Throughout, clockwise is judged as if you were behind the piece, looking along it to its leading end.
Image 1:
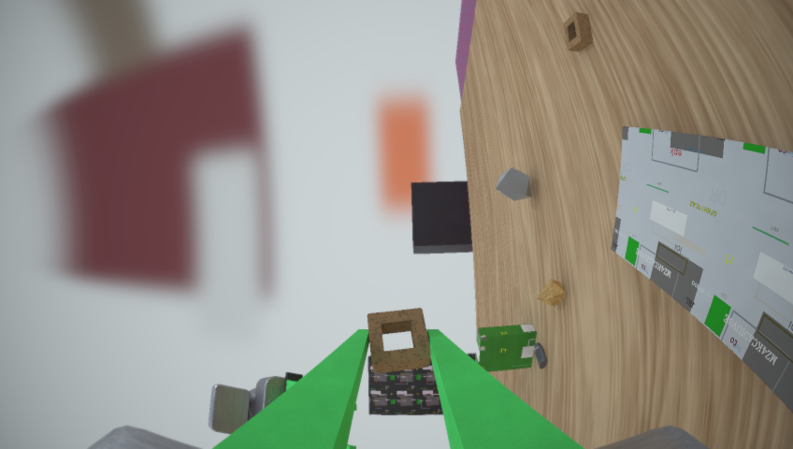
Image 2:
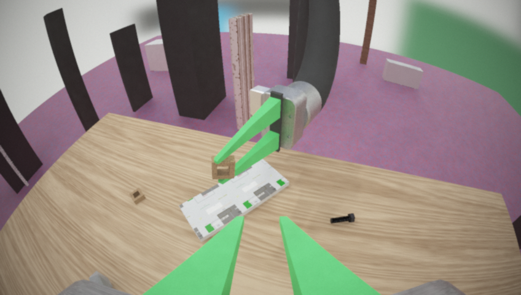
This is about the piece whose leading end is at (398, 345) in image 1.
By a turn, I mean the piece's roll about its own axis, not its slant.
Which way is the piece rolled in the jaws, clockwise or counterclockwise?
counterclockwise
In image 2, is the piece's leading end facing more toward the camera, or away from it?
toward
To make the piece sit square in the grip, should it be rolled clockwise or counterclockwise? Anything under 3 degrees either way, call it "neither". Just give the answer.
clockwise
